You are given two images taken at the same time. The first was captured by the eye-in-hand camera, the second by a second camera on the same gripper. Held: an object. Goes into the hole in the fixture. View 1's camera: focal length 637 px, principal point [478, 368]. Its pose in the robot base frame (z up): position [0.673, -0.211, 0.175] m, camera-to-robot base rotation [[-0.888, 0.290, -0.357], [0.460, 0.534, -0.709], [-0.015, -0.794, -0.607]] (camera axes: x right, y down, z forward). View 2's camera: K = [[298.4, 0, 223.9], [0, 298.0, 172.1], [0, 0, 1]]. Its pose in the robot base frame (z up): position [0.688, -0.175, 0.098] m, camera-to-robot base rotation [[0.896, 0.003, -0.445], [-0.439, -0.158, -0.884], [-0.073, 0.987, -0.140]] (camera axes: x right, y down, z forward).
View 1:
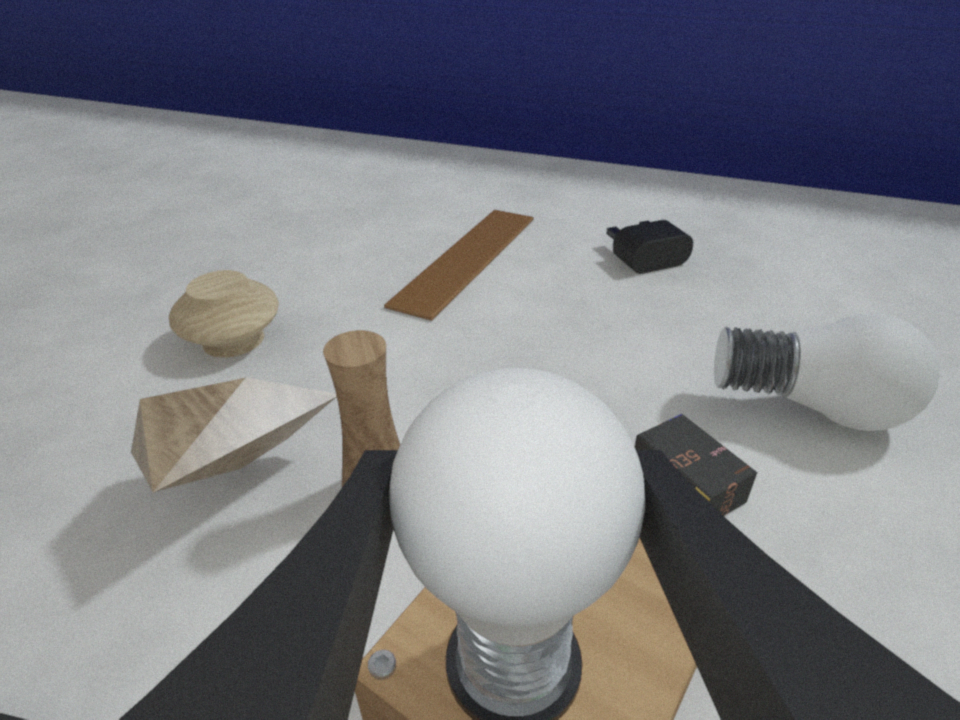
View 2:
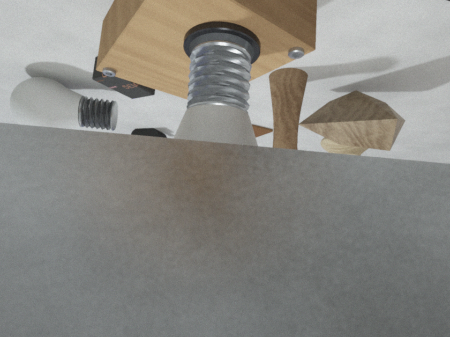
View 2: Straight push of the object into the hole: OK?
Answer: Yes. It's lined up and straight, so slide it straight in.
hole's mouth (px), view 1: [513, 656]
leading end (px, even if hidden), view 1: [513, 651]
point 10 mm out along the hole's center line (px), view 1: [514, 633]
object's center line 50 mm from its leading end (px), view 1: [515, 509]
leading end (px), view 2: [221, 56]
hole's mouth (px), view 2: [221, 52]
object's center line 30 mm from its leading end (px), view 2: [216, 125]
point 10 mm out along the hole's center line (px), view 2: [219, 74]
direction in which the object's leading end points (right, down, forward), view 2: [0.06, -0.99, 0.14]
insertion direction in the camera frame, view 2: [0.07, -0.99, 0.14]
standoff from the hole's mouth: 1.6 mm
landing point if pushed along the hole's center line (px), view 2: [221, 52]
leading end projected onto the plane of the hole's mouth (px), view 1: [513, 655]
